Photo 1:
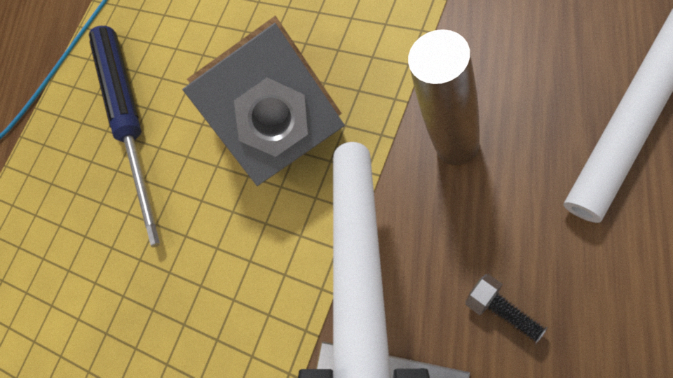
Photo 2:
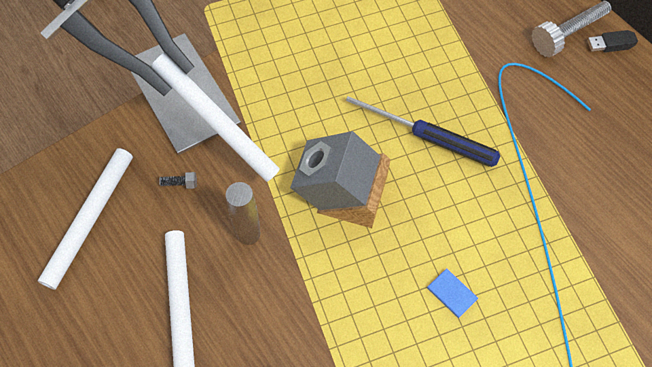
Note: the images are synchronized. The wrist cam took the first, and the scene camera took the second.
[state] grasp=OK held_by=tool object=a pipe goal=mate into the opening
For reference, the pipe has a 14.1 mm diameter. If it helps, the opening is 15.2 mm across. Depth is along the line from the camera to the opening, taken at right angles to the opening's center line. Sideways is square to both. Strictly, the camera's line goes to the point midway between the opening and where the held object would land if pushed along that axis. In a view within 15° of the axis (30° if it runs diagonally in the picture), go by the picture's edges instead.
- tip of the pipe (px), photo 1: (351, 157)
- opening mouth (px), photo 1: (271, 117)
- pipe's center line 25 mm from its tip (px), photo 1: (353, 199)
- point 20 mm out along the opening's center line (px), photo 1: (271, 127)
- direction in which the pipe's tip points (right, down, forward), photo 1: [0.00, -0.63, 0.78]
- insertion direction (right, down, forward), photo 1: [-0.12, -0.29, 0.95]
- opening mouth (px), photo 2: (314, 158)
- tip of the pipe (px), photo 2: (272, 175)
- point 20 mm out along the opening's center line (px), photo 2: (297, 143)
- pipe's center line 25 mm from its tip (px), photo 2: (249, 151)
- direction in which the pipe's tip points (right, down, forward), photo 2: [0.68, 0.69, 0.24]
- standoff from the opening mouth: 10.0 mm
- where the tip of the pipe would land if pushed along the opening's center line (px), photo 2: (281, 181)
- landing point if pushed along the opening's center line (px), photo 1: (348, 151)
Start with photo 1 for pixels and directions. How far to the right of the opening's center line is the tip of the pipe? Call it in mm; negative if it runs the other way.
+29.8
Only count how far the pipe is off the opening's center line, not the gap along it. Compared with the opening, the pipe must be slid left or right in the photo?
Left
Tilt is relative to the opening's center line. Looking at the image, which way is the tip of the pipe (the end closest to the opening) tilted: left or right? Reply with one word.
right
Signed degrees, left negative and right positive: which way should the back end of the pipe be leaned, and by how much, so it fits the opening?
+6.1°
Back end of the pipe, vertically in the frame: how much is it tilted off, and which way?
22.0°, down
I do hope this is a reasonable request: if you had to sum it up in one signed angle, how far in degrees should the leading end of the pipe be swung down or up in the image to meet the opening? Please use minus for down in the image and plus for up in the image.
-22.0°
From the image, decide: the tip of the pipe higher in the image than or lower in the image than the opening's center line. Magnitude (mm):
lower, 14.0 mm
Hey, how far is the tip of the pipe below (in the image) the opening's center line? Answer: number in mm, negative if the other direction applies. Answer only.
+14.0
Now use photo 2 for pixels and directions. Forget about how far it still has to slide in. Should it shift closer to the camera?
Yes
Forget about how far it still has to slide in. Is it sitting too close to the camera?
No
